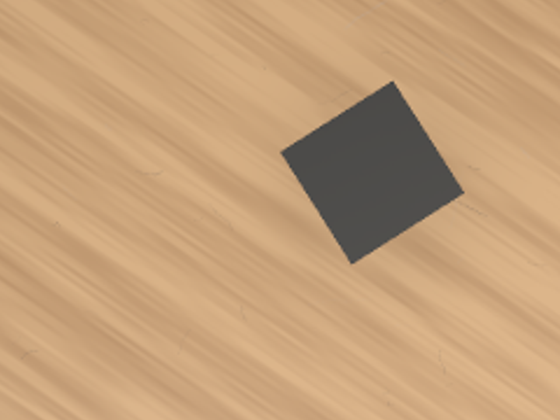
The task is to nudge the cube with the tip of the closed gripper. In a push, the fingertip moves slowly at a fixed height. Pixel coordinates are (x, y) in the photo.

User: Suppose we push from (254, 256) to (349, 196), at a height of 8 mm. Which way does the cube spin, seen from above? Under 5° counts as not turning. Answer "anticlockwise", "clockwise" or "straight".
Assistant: straight

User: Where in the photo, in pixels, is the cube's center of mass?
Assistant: (375, 176)

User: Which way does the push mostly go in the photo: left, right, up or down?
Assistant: right
